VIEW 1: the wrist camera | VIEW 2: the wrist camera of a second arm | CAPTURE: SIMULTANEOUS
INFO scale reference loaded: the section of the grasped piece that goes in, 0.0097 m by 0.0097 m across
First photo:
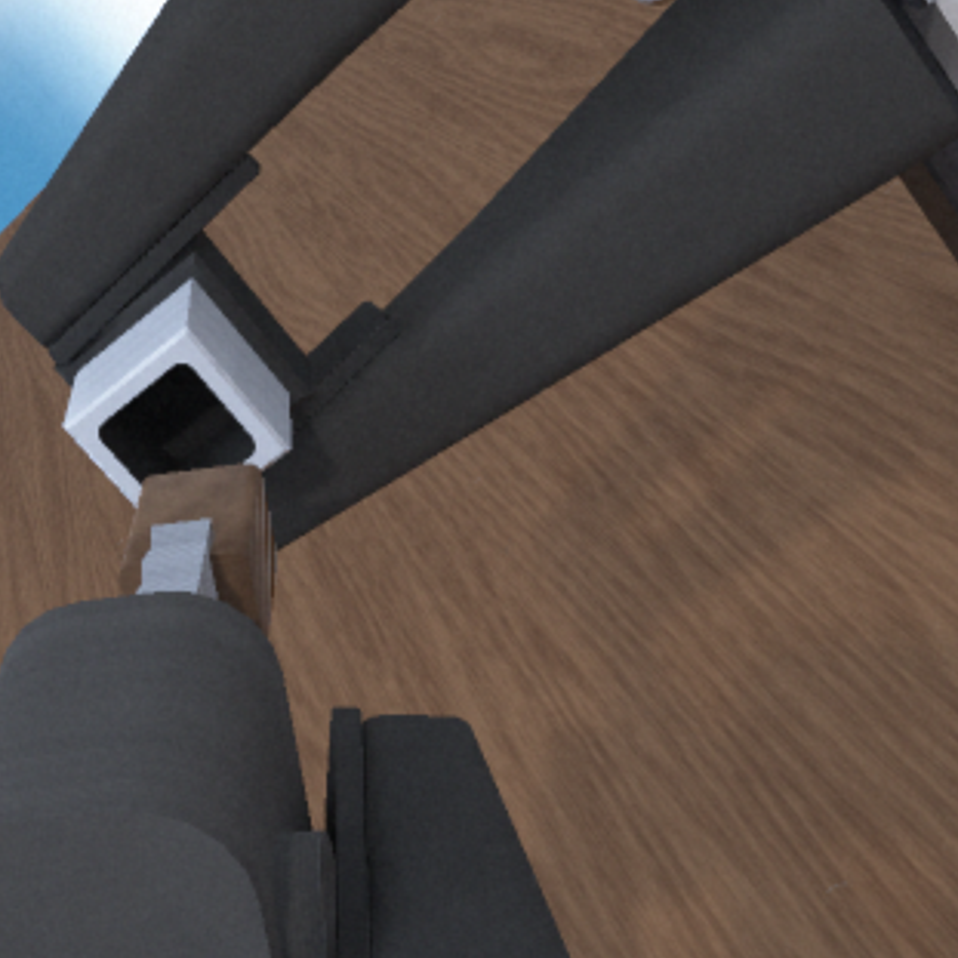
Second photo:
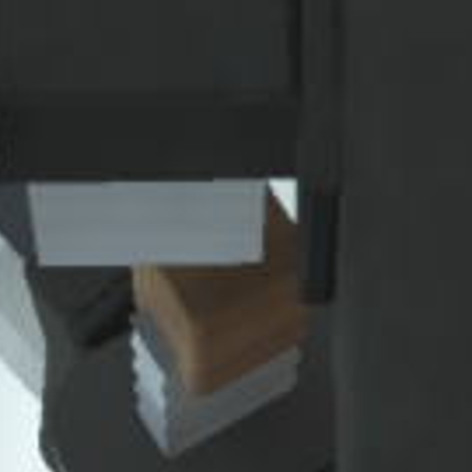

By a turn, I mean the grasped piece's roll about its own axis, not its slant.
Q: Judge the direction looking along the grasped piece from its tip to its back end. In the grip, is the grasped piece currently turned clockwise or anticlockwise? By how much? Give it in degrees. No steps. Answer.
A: clockwise, 11 degrees
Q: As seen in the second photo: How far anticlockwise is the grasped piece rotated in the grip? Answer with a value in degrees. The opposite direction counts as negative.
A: -11
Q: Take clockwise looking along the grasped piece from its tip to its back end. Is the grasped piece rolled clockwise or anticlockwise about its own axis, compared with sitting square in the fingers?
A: clockwise
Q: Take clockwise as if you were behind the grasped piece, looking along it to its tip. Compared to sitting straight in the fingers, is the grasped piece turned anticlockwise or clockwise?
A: anticlockwise
